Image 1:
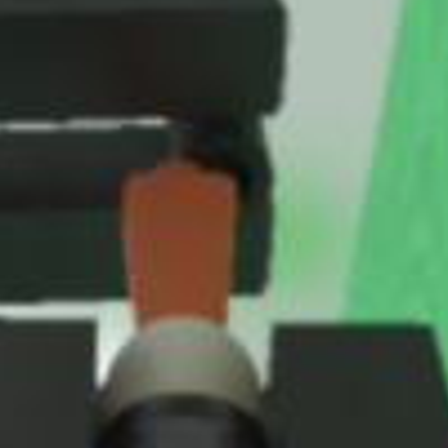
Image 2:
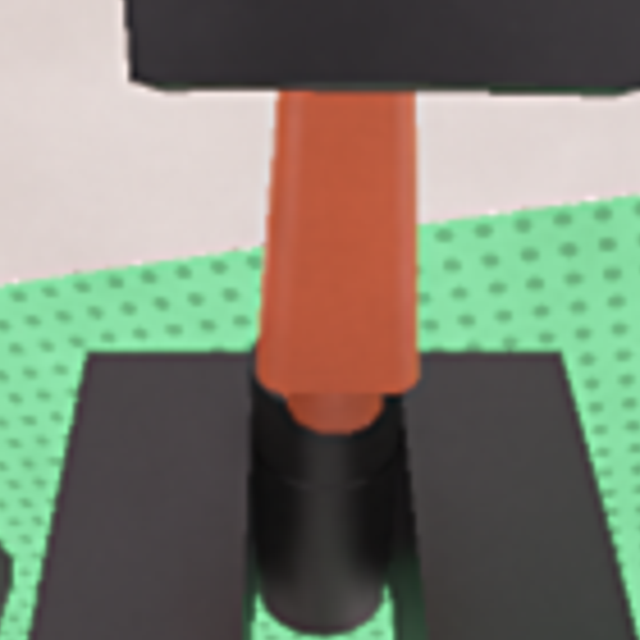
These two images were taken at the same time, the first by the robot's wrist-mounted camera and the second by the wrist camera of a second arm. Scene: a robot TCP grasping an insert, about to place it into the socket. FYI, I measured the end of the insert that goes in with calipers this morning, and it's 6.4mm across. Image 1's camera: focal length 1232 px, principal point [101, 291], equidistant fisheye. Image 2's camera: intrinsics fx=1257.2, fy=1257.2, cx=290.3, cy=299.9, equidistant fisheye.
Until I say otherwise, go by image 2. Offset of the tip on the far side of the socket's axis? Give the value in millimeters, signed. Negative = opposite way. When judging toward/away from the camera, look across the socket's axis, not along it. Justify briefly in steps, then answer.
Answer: Image 2: tip at [334, 400], socket at [327, 357]
Image 1: tip at [178, 184], socket at [223, 180]
Let g be the gap along the axis, d the offset away from image 2's camera, and s the offset to the right in image 2
s ≈ 0.5 mm
In image 2 it looks -2.8 mm out along the axis: 0.76 g + 0.65 d = -2.8
In image 1 it looks -4.7 mm across the axis (right is positive): 0.98 d - 0.21 s = -4.7
Solving: g = 0.3 mm, d = -4.7 mm
=> -4.7

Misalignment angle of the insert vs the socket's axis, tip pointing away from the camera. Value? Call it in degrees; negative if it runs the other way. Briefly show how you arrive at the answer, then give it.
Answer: Tip at [334, 400]
20 mm back along its center line: [343, 147]
If it were straight, that would be at [341, 141]
The difference has a component of 6.5 px closer to the camera
At about 9.01 px/mm, that's 6.5 / 9.01 = 0.7 mm
Its tail end leans asin(0.7 / 20) = 2° that way, so its tip points farther from the camera
=> +2

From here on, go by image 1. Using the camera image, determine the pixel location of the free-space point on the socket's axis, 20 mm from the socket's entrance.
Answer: [239, 290]

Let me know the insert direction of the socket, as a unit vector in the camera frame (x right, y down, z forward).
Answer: [0.01, -0.58, 0.81]

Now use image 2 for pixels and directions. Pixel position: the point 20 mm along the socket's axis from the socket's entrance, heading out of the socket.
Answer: [333, 105]

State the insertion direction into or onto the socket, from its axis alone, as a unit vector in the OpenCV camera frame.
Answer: [0.00, 0.79, 0.62]

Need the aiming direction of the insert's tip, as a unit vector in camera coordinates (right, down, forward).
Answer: [0.00, 0.76, 0.64]

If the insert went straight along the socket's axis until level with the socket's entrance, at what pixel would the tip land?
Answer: [334, 403]

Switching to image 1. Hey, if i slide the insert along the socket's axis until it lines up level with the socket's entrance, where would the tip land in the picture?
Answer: [178, 183]
